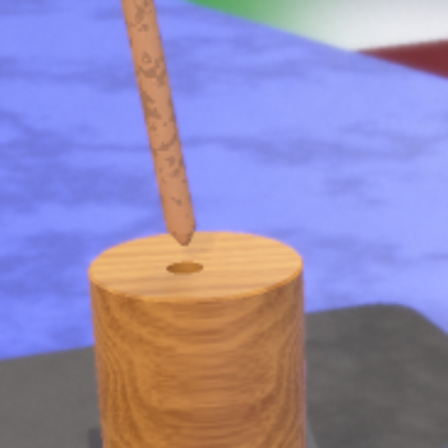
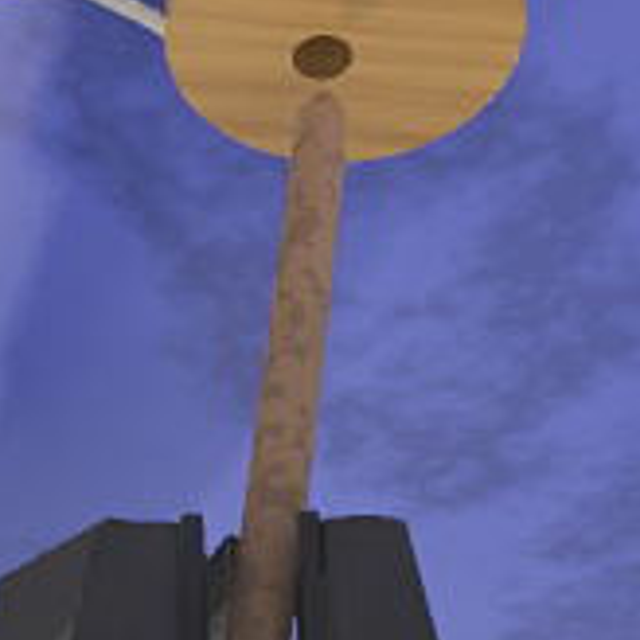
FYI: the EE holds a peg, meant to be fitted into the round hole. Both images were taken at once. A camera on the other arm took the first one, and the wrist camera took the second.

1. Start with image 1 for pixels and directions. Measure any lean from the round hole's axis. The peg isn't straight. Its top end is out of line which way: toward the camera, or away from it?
toward
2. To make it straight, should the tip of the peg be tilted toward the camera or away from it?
The tip should be tilted 4° toward the camera.
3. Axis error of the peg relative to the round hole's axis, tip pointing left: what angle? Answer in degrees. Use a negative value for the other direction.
-7
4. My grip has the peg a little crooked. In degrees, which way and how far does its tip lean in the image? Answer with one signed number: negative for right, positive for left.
-7°
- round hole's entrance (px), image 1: (184, 267)
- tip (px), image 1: (184, 244)
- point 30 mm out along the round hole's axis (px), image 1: (174, 67)
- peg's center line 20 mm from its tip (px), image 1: (159, 115)
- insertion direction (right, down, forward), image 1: [0.01, 0.90, 0.43]
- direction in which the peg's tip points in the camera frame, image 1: [0.13, 0.86, 0.50]
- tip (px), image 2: (325, 94)
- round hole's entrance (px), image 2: (322, 57)
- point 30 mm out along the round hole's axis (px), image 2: (344, 322)
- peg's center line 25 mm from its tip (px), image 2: (298, 324)
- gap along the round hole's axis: 4 mm
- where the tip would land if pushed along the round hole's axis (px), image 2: (322, 64)
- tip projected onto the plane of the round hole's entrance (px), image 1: (186, 269)
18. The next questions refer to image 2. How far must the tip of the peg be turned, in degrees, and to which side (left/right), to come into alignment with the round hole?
8 degrees, left
